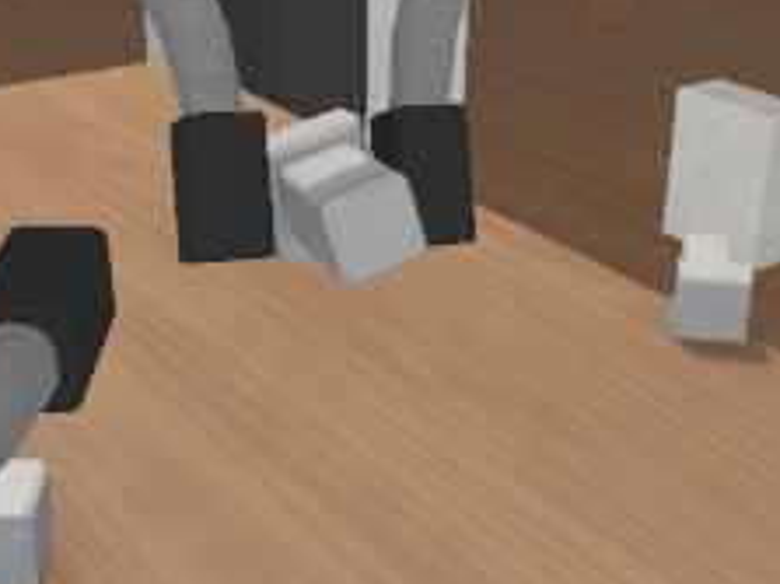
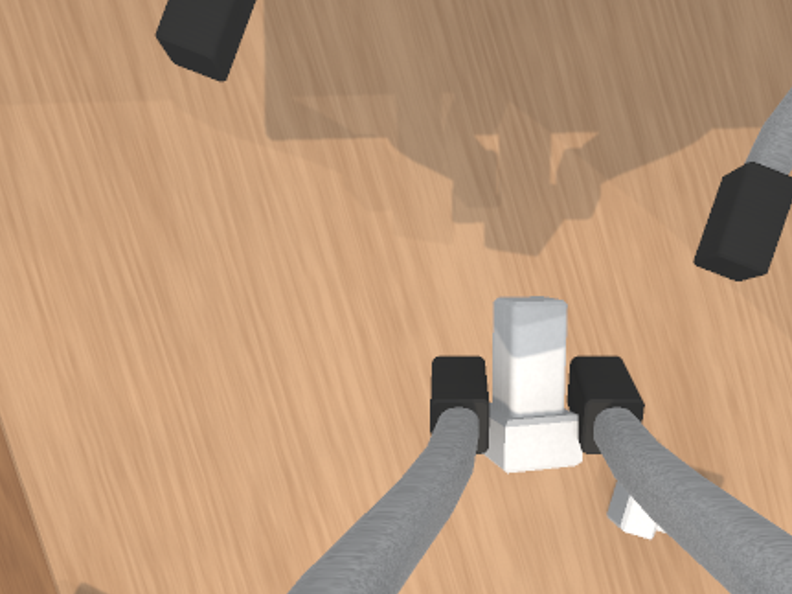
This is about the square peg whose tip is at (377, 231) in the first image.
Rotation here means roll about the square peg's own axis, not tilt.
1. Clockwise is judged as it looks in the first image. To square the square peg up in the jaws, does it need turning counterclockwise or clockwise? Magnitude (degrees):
Clockwise, 18°
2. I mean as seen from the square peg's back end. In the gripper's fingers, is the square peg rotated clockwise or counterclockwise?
Clockwise
